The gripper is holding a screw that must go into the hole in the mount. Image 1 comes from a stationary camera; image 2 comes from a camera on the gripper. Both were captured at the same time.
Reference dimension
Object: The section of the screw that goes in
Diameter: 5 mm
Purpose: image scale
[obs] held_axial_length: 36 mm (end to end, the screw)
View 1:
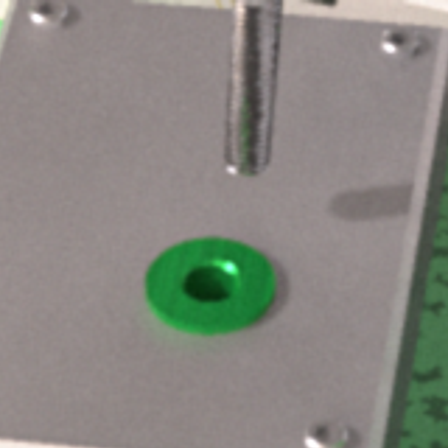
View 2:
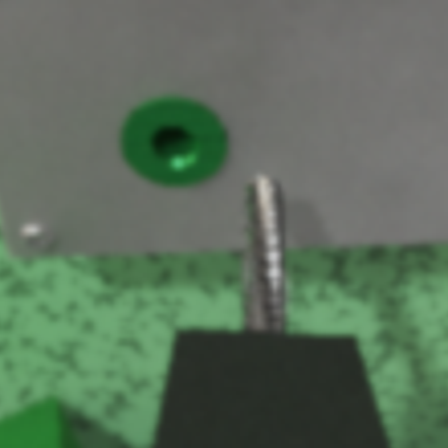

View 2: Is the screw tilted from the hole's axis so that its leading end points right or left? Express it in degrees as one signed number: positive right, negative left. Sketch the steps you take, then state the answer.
Leading end at [263, 189]
20 mm back along its center line: [264, 319]
If it were straight, that would be at [261, 310]
The difference has a component of 4.1 px right
At about 9.28 px/mm, that's 4.1 / 9.28 = 0.4 mm
Its tail end leans asin(0.4 / 20) = 1° that way, so its leading end points left
Final answer: -1
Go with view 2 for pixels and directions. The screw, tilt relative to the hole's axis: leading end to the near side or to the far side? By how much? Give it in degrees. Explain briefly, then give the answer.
If it were straight, the screw would be seen about 40° from end-on
It's seen about 44° from end-on
Its tail end leans 44 - 40 = 4° to the far side, so its leading end points to the near side
Final answer: Near side, 4°
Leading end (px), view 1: [246, 162]
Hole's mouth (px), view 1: [210, 281]
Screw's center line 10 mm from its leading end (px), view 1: [252, 86]
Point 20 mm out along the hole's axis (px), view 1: [205, 131]
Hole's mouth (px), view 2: [173, 145]
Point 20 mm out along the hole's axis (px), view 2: [160, 255]
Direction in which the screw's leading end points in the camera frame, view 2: [0.03, -0.63, 0.77]
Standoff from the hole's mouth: 6.7 mm
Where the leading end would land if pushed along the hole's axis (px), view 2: [264, 155]
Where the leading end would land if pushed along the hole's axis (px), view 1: [247, 211]
